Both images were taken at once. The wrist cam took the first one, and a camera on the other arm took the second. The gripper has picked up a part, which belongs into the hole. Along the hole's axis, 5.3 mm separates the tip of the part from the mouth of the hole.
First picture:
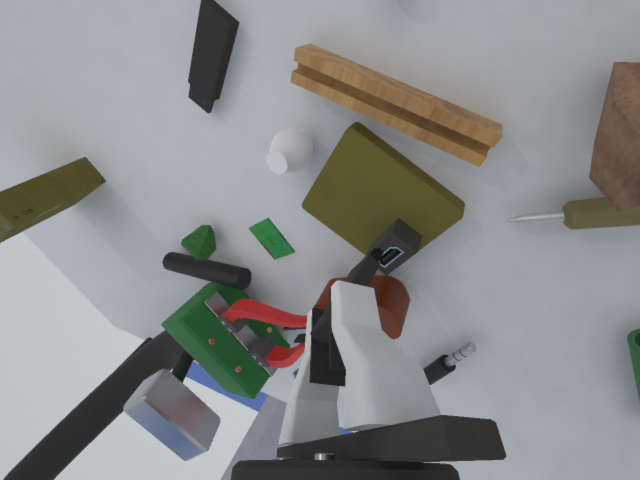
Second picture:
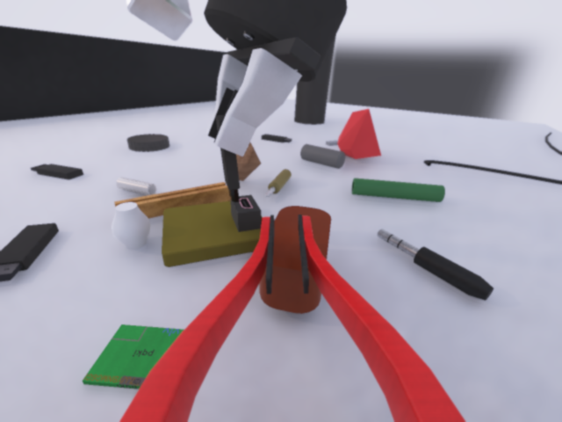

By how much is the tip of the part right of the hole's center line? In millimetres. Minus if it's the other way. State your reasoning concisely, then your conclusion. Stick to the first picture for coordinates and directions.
Tip at (372, 255), hole at (388, 256)
Gap along the axis ≈ 5.3 mm
Pushed straight in, it lands at (375, 248)
Its miss has a component of 15.2 px left
Scale that way ≈ 2.03 px/mm
Offset = 15.2 / 2.03 = 7.5 mm
Answer: -7.5

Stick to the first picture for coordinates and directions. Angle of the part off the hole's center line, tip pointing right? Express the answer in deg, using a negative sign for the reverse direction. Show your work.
Tip at (372, 255)
30 mm back along its center line: (347, 297)
If it were straight, that would be at (351, 300)
The difference has a component of 5.0 px left
At about 2.41 px/mm, that's 5.0 / 2.41 = 2.1 mm
Its tail end leans asin(2.1 / 30) = 4° that way, so its tip points right
Answer: 4

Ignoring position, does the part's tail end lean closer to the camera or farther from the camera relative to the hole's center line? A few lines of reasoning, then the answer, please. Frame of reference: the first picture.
If it were straight, the part would be seen about 45° from end-on
It's seen about 43° from end-on
Its tail end leans 45 - 43 = 2° closer to the camera, so its tip points farther from the camera
Answer: Closer

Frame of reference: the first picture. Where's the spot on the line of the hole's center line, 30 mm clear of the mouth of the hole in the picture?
(370, 300)

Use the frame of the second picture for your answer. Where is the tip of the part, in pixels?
(234, 197)

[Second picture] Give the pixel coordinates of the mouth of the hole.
(245, 203)

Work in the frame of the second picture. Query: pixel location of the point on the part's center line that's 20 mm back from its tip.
(230, 168)

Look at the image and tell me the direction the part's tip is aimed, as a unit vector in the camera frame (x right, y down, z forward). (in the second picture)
[0.03, 0.87, 0.49]

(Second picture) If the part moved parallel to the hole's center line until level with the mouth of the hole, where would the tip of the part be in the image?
(234, 205)

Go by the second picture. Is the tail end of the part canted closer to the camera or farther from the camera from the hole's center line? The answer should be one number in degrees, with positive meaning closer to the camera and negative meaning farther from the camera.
1
